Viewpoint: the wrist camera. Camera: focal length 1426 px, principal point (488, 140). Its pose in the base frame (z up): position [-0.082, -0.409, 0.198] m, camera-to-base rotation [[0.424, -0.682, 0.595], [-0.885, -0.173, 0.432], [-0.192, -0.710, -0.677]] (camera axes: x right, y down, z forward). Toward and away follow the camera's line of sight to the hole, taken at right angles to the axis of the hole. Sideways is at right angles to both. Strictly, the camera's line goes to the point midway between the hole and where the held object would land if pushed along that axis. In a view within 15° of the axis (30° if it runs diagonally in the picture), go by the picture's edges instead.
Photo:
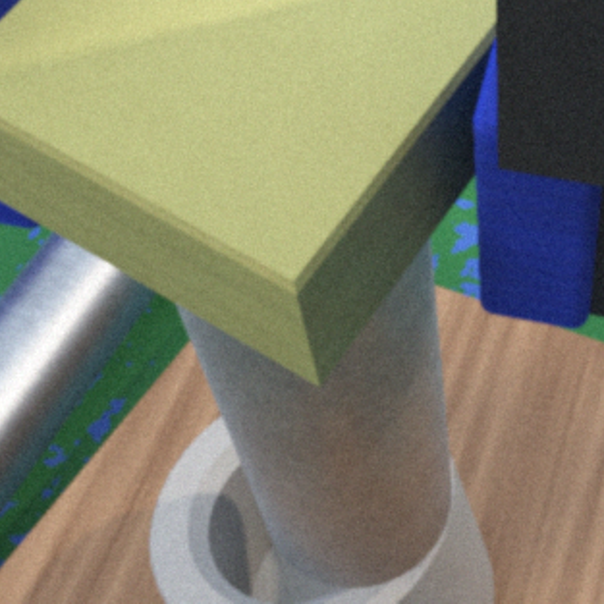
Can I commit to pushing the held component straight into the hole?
Not yet. Swing the held component's rear end 4° to the left and 15° further from the camera, pivoting on its tip. Move the held component 6.6 mm to the left and 8.7 mm further from the camera. Then slide it straight in.
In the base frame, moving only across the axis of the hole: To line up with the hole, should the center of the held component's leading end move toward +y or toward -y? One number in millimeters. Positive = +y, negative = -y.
10.9
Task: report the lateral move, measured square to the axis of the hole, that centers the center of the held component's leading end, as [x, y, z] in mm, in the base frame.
[0.1, 10.9, 0.0]
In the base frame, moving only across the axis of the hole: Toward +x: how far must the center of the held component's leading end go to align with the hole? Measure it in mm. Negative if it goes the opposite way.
0.1
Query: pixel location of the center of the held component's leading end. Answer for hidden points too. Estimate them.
(359, 497)
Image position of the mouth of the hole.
(300, 502)
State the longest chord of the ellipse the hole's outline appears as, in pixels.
206
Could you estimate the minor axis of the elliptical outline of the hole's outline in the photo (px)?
162
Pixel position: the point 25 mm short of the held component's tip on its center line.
(338, 410)
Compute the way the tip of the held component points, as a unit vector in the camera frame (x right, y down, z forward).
[0.01, 0.57, 0.82]
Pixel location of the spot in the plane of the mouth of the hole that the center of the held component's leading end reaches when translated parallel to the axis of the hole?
(373, 528)
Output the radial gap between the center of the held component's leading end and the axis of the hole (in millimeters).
10.9
